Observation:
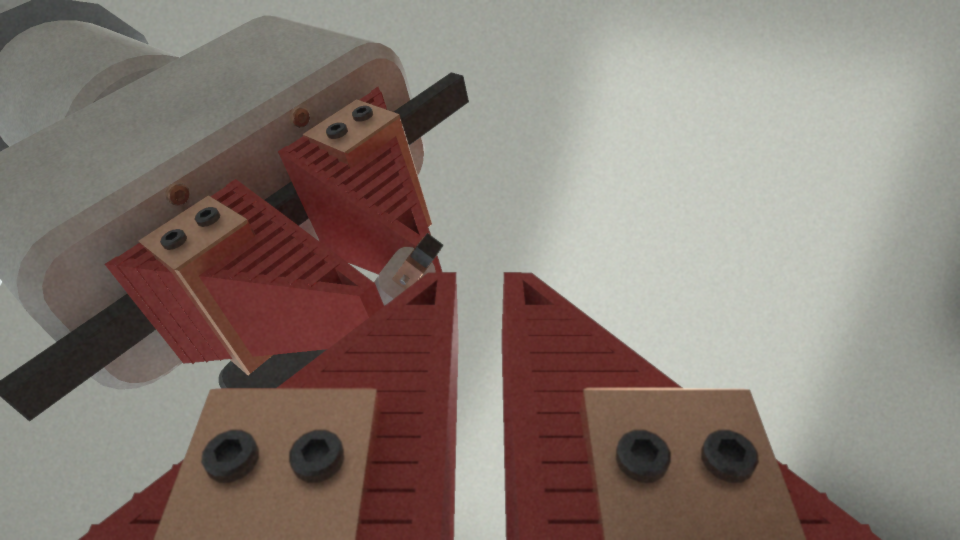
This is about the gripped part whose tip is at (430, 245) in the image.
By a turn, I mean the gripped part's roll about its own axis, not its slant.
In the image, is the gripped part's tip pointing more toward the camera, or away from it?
toward

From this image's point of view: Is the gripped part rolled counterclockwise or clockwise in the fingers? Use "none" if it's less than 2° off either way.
counterclockwise

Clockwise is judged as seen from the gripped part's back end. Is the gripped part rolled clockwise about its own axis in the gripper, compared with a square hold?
yes

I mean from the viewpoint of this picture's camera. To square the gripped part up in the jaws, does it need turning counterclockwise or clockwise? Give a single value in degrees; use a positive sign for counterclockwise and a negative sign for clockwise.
-12

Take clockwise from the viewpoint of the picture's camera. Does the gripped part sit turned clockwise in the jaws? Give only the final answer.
no
